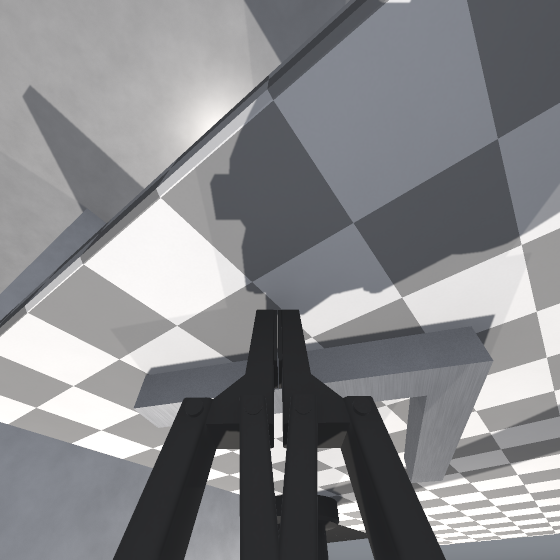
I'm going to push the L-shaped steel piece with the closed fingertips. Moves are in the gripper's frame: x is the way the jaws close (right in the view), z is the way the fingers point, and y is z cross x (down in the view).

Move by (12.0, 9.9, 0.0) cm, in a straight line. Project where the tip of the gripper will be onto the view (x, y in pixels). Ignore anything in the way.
(478, 430)

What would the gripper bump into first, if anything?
The L-shaped steel piece

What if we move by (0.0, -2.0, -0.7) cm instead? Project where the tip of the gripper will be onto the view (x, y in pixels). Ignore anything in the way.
(277, 301)
